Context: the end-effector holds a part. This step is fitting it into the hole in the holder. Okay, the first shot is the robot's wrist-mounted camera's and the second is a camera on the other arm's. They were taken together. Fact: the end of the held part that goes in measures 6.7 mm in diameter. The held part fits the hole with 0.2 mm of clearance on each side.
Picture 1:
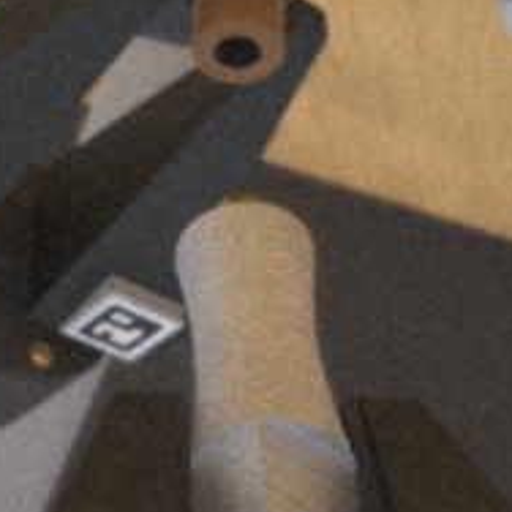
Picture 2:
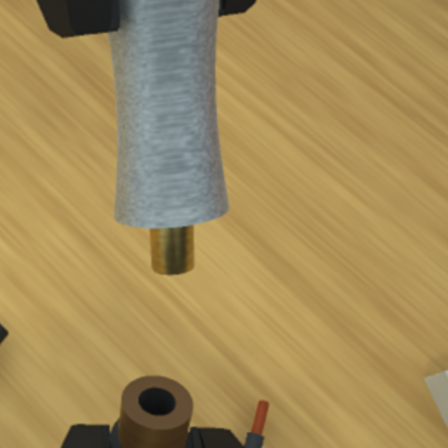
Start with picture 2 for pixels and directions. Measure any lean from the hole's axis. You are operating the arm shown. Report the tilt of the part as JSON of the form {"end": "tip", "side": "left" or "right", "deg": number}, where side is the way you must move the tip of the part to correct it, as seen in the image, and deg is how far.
{"end": "tip", "side": "left", "deg": 11}
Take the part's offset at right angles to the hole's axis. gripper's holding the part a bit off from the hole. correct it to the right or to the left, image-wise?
to the right
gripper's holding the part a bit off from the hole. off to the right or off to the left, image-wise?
to the left
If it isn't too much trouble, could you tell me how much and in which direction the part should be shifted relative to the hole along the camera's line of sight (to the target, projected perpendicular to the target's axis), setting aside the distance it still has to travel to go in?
1 mm toward the camera
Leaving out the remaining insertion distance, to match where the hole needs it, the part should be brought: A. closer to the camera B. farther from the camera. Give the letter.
A
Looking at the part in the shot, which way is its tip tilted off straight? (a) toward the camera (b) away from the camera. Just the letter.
a
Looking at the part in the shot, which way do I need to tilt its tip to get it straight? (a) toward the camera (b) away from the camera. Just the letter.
b
